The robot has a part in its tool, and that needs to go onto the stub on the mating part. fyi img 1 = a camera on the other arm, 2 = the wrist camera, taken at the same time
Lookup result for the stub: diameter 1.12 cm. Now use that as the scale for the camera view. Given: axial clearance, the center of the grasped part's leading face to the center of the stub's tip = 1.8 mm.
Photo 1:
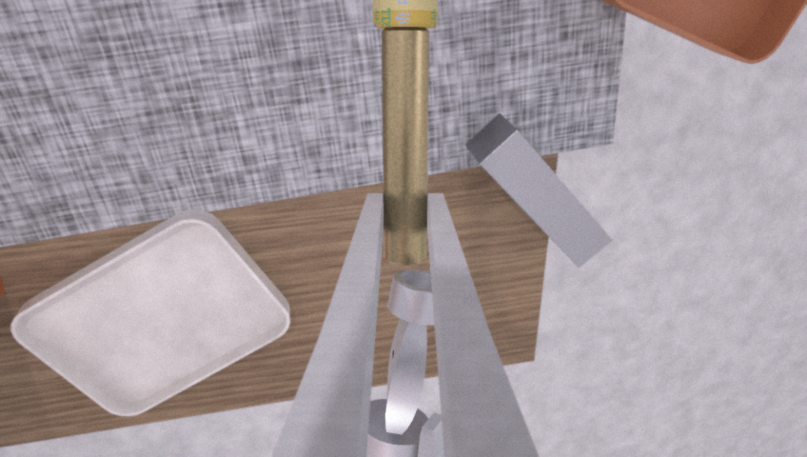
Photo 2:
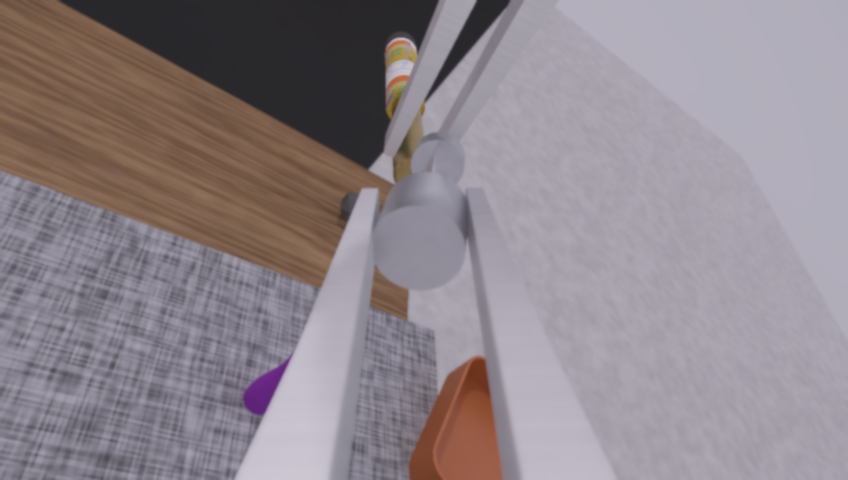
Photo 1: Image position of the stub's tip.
[405, 259]
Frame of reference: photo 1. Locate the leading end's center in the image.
[424, 280]
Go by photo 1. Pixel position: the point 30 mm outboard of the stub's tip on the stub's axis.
[405, 361]
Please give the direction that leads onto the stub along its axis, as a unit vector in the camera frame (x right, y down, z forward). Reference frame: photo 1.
[0.00, -0.96, -0.28]
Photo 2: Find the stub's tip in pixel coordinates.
[411, 176]
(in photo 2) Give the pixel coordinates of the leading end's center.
[439, 156]
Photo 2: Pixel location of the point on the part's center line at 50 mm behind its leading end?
[422, 230]
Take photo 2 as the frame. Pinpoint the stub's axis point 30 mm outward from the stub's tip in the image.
[415, 228]
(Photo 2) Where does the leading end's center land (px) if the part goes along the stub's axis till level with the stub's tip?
[439, 153]
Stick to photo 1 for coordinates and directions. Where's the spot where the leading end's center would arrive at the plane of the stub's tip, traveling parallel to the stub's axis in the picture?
[424, 273]
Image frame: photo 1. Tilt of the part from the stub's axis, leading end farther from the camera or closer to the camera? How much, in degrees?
Farther, 2.2 deg
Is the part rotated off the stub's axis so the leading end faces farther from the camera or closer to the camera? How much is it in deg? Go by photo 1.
Farther, 2.2 deg
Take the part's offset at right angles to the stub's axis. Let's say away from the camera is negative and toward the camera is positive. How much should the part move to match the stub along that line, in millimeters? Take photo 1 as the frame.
-10 mm
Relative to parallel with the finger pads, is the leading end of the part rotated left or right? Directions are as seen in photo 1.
Right
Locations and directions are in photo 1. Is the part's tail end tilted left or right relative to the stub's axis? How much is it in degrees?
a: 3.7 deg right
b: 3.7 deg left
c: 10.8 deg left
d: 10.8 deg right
c
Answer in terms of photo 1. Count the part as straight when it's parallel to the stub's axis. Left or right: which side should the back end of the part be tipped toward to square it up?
Right
